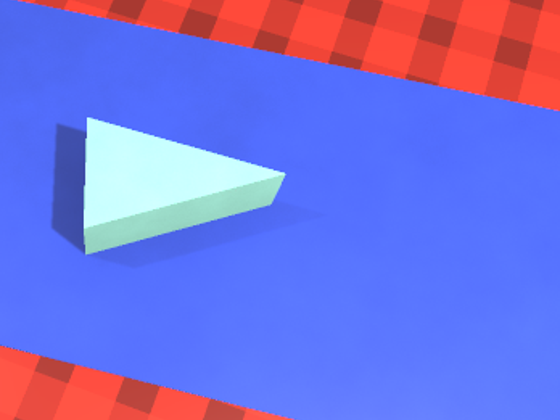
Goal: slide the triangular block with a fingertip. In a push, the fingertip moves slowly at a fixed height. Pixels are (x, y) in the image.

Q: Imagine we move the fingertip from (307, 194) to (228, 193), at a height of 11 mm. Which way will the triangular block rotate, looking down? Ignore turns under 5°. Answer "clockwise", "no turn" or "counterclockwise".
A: no turn
